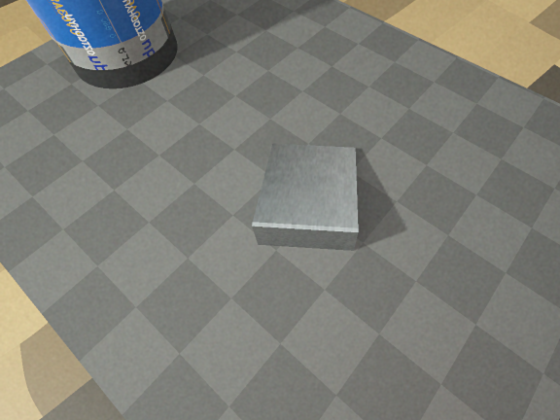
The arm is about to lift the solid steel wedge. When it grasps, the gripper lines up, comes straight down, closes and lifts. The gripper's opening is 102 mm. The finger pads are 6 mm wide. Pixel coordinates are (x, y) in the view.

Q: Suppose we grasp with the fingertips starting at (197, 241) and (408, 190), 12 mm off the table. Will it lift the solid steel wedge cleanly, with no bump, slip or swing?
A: Yes
